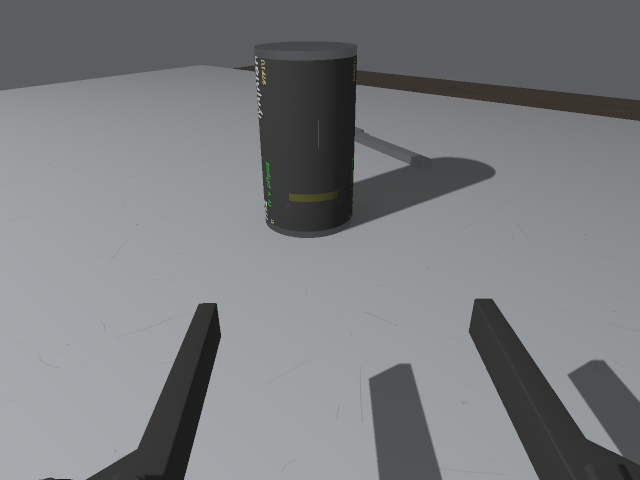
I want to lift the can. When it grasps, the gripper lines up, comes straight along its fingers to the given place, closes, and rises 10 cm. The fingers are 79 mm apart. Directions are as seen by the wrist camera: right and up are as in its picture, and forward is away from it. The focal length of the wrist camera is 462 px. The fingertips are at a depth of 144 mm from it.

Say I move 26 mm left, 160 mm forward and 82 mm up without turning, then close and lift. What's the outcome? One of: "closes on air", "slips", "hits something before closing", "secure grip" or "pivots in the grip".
slips
